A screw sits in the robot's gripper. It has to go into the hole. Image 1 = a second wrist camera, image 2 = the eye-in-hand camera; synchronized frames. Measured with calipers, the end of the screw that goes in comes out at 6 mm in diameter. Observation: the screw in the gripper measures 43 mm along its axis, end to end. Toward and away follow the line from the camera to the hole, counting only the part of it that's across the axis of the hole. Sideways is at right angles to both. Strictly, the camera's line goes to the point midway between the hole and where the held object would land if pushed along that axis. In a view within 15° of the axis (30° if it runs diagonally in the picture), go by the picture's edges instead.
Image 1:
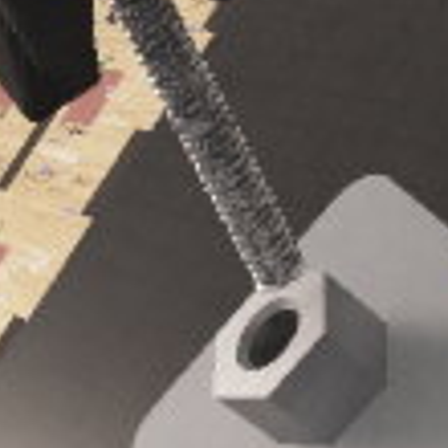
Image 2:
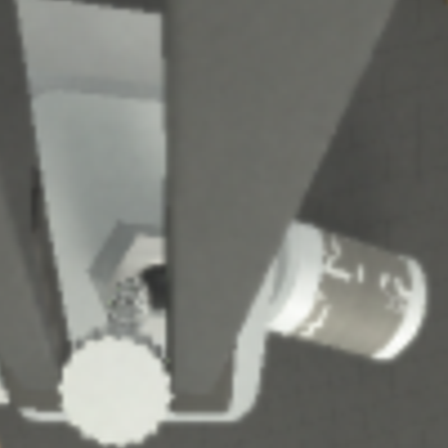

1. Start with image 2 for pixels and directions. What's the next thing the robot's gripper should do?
Swing the screw's rear end 21 degrees to the right, pivoting on its tip. Move the screw 6 mm to the right. Then slide it straight in.
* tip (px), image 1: (282,276)
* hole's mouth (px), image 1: (268,333)
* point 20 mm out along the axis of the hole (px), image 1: (135,229)
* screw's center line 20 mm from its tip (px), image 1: (199,115)
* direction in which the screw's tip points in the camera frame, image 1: [0.42, 0.73, 0.54]
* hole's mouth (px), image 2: (159,289)
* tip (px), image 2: (131,297)
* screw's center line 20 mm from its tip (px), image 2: (124,337)
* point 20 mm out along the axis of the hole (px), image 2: (204,321)
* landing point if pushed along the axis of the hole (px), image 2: (125,292)
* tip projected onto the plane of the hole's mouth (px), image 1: (300,290)
